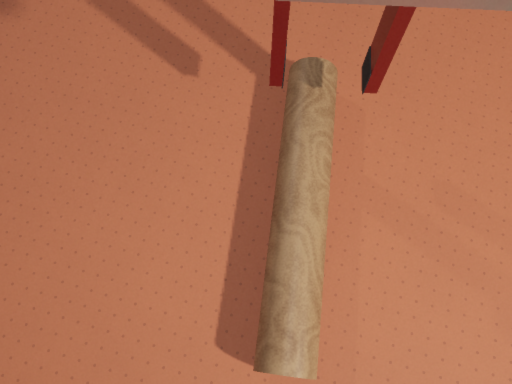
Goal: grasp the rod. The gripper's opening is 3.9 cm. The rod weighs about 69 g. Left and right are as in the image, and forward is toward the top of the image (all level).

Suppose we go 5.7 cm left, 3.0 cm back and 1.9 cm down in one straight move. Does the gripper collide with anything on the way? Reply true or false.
false
